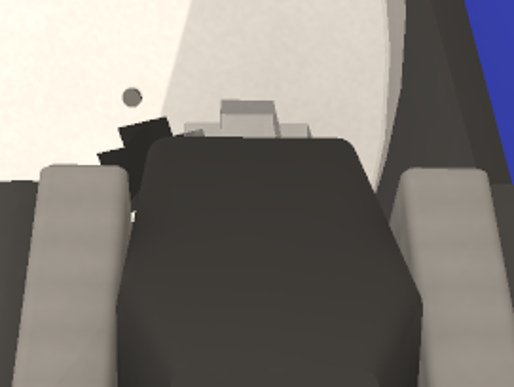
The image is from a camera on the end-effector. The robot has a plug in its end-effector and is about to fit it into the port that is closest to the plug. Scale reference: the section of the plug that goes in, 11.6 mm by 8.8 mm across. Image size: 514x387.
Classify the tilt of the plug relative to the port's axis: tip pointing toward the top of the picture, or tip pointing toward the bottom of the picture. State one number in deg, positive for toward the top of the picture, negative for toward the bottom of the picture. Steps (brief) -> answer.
Tip at (246, 155)
30 mm back along its center line: (258, 280)
If it were straight, that would be at (148, 311)
The difference has a component of 37.0 px toward the top of the picture
At about 12.61 px/mm, that's 37.0 / 12.61 = 2.9 mm
Its back end leans asin(2.9 / 30) = 6° that way, so its tip points toward the bottom of the picture
=> -6

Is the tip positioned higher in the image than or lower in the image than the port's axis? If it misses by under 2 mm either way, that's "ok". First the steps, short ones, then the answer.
Tip at (246, 155), port at (159, 173)
Gap along the axis ≈ 6.1 mm
Pushed straight in, it lands at (259, 133)
Its miss has a component of 49.6 px toward the top of the picture
Scale that way ≈ 8.99 px/mm
Offset = 49.6 / 8.99 = 5.5 mm
=> higher

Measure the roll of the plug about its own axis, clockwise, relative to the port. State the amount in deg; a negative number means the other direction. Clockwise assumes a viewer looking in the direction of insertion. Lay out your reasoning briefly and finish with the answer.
Across its tip, its midline runs from (185, 154) to (306, 155)
Matched to the port, that would run from (188, 173) to (303, 137)
So it's rolled about 18° clockwise
=> 18

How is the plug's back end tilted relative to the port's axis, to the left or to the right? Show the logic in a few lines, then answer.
Tip at (246, 155)
30 mm back along its center line: (258, 280)
If it were straight, that would be at (148, 311)
The difference has a component of 106.4 px to the right
At about 13.94 px/mm, that's 106.4 / 13.94 = 7.6 mm
Its back end leans asin(7.6 / 30) = 15° that way, so its tip points to the left
=> right

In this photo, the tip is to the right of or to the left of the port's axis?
right

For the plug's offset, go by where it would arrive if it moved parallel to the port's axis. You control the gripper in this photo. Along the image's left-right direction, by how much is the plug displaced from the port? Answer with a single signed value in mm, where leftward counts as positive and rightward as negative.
-10.7 mm
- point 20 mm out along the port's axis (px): (91, 259)
